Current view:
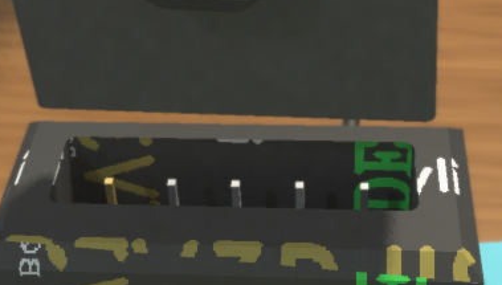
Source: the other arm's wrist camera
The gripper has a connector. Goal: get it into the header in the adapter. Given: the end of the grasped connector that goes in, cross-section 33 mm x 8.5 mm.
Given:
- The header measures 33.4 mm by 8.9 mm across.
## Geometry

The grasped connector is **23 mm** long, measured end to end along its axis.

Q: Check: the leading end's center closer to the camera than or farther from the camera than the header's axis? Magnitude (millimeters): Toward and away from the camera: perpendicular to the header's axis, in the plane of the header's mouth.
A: closer, 2.3 mm

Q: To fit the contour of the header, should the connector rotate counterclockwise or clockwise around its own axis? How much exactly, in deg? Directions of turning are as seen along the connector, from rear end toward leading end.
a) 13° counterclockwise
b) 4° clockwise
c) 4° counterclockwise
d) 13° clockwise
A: c

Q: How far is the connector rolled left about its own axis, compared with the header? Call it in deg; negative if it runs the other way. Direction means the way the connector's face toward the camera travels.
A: 4

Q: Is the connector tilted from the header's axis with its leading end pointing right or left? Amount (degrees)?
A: right, 2°

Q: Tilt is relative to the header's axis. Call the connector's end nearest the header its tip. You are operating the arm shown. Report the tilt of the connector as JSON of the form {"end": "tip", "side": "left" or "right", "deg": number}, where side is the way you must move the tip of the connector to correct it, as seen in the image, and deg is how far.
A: {"end": "tip", "side": "left", "deg": 2}

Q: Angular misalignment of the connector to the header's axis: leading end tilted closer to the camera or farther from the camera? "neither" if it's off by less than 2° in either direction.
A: neither

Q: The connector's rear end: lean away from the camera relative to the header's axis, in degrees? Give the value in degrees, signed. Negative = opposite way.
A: 1
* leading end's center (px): [237, 84]
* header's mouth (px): [234, 171]
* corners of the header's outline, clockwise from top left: [67, 136], [414, 142], [419, 211], [46, 202]
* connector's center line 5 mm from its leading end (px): [232, 37]
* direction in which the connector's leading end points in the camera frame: [0.08, 0.83, 0.56]
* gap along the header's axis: 12.2 mm
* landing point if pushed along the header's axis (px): [244, 188]
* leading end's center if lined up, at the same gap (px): [227, 68]
